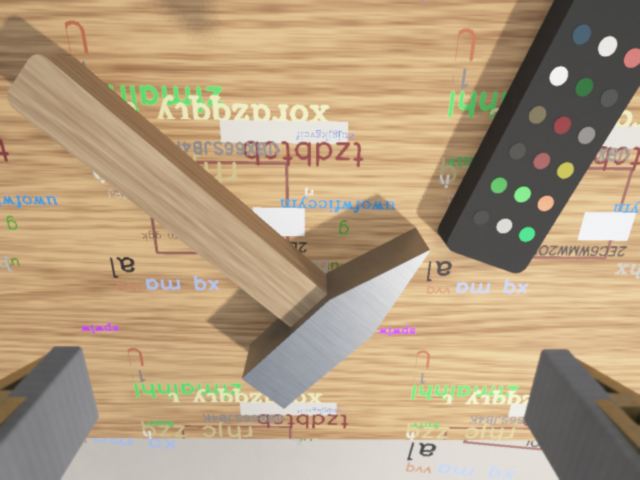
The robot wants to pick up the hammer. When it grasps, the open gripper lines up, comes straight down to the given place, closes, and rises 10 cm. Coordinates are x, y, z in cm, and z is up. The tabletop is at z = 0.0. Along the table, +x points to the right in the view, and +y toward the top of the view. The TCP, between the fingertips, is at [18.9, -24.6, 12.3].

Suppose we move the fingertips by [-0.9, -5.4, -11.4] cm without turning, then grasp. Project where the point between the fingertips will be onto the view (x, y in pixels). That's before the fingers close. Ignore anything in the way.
[298, 312]

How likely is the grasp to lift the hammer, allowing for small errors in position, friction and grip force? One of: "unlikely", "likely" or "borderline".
likely

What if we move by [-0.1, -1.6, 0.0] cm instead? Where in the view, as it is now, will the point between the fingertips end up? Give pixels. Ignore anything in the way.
[308, 437]

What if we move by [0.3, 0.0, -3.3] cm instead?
[325, 306]

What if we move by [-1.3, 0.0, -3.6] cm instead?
[269, 301]
